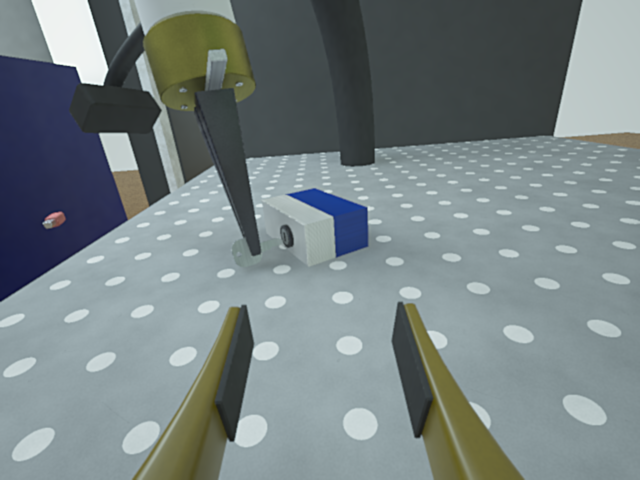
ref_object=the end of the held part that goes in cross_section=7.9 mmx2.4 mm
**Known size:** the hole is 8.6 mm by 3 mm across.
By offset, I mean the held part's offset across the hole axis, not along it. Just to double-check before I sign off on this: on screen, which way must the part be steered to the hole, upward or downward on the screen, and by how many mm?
Upward, 3 mm

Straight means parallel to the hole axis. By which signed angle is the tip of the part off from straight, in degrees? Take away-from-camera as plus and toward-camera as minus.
-6°

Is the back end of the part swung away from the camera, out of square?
Yes

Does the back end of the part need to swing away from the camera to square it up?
No
